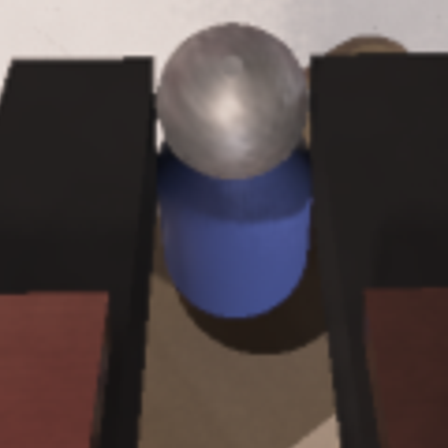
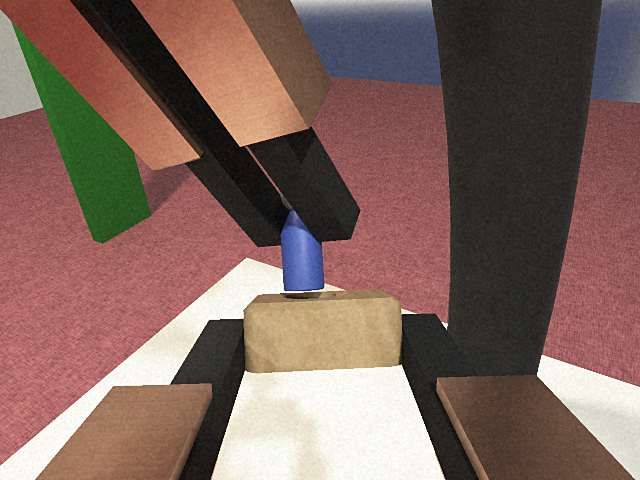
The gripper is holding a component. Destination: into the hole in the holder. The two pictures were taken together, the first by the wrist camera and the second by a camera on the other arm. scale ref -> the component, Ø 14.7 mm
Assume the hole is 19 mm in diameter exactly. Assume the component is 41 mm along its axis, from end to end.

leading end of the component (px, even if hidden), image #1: (235, 247)
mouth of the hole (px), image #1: (262, 262)
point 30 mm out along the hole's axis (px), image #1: (274, 142)
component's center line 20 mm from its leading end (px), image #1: (233, 169)
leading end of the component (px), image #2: (304, 289)
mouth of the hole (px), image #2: (309, 295)
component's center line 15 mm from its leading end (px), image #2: (301, 247)
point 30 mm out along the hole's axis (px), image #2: (306, 210)
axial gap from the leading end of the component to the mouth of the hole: 1.9 mm
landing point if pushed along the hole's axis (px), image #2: (304, 295)
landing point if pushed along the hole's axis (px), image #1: (235, 254)
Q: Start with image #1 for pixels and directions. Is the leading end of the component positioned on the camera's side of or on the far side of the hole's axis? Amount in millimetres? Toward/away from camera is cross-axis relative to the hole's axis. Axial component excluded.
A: 0.6 mm to the far side
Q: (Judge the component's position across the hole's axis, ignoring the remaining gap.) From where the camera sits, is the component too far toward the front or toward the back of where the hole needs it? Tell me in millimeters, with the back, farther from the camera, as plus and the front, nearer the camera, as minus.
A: +0.6 mm
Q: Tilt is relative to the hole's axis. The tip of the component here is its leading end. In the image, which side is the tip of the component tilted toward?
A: Right
